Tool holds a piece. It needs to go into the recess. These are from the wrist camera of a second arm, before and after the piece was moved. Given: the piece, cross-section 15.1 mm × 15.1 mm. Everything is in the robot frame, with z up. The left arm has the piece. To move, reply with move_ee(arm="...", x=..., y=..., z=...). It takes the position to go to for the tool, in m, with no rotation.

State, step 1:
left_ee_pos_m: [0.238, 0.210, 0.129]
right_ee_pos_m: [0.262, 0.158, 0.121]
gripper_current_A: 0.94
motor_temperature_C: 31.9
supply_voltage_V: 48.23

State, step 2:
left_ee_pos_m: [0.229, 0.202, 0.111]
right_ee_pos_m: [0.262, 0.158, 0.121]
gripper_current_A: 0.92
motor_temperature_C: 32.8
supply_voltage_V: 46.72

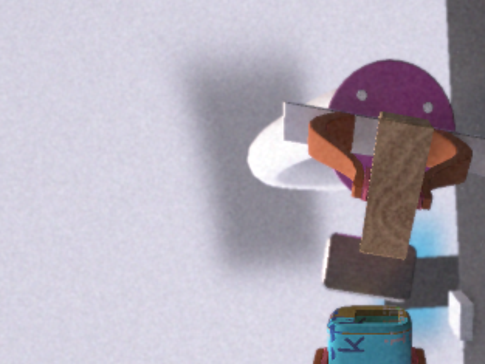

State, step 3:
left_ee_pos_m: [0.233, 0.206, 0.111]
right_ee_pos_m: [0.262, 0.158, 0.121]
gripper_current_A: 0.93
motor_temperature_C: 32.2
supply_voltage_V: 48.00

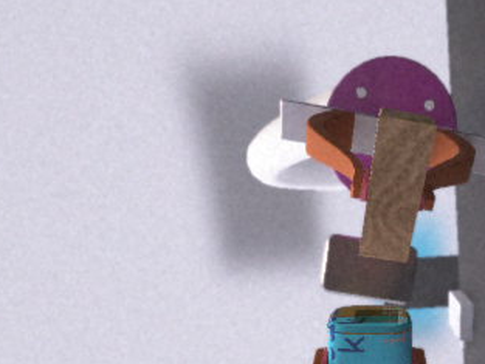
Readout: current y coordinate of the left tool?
0.206 m

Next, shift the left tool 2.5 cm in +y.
move_ee(arm="left", x=0.233, y=0.231, z=0.111)
